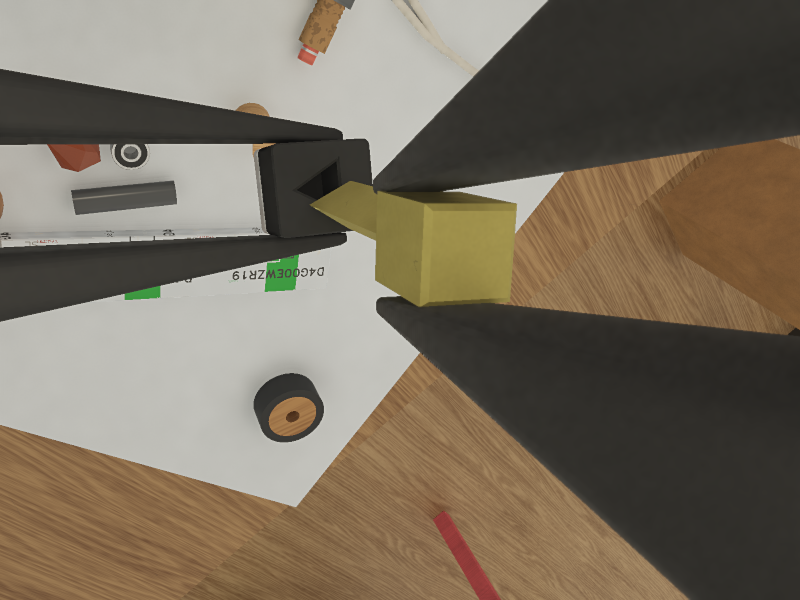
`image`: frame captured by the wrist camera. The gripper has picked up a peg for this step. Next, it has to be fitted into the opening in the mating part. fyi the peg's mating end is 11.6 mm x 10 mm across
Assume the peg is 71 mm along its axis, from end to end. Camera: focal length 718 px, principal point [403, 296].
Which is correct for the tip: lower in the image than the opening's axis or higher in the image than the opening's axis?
Lower
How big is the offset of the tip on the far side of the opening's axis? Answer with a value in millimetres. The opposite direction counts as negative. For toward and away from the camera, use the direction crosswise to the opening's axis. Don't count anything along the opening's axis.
2.3
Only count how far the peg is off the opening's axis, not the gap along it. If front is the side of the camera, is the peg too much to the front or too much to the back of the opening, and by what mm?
Too much to the back, 2.3 mm.
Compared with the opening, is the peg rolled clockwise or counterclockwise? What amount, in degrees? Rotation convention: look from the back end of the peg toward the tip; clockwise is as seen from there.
5° clockwise
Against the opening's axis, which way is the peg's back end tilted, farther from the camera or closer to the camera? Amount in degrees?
0°
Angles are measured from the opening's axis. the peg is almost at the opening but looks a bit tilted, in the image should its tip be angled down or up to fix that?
its tip should be angled down.
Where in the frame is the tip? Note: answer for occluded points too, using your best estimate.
[336, 204]
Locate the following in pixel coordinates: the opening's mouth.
[325, 187]
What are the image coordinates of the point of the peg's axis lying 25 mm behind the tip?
[370, 217]
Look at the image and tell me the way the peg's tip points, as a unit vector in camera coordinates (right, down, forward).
[-0.37, -0.22, 0.90]
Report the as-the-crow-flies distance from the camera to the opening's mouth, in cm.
17.5 cm
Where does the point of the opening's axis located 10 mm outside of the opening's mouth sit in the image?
[337, 187]
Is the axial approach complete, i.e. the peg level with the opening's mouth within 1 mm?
Yes
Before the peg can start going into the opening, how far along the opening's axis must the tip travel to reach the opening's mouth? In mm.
0.7 mm
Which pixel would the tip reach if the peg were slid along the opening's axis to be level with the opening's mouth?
[335, 204]
